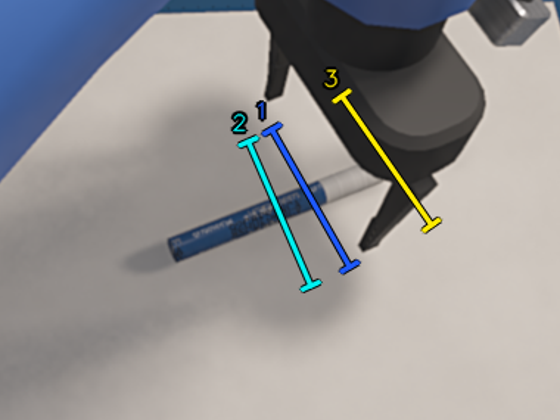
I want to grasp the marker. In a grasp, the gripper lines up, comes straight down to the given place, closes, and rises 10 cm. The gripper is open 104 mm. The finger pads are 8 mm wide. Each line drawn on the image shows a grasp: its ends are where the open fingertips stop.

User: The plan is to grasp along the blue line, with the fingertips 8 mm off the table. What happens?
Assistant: It's held firmly, and lifts cleanly.
